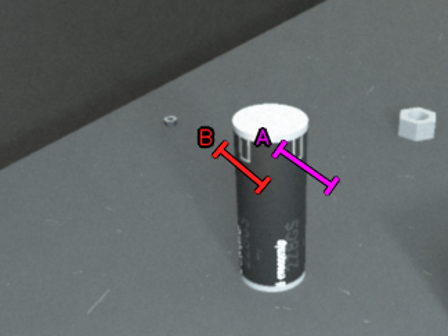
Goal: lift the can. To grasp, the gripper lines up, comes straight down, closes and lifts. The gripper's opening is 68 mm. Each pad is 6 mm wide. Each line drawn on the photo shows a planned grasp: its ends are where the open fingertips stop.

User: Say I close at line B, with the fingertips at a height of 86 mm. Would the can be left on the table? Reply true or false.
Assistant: true
